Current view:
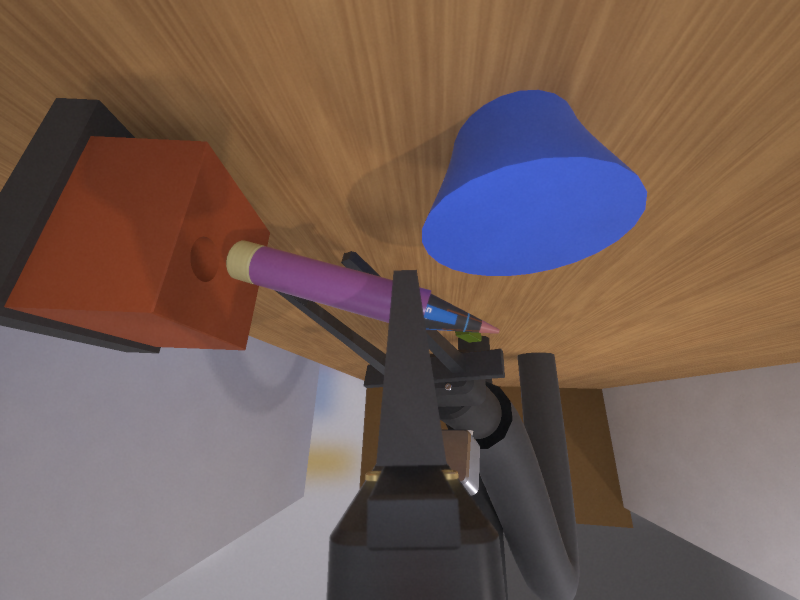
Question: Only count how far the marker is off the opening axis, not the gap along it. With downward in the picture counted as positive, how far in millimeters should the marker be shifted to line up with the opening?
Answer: +1 mm
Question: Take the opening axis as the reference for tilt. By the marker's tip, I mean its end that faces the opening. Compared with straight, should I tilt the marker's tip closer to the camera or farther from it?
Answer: Closer to the camera.
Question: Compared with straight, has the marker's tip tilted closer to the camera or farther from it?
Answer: Farther from the camera.
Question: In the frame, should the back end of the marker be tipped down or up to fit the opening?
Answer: up
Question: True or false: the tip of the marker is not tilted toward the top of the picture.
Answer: False
